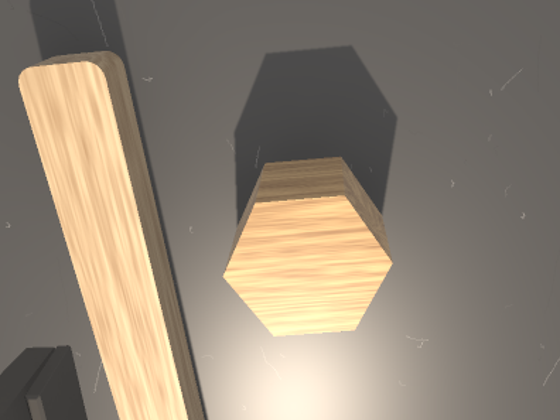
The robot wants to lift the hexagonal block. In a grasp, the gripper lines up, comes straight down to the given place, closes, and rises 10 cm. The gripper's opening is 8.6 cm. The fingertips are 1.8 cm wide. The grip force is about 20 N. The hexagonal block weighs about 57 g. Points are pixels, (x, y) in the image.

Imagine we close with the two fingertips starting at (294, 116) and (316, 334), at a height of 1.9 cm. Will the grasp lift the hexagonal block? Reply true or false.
true
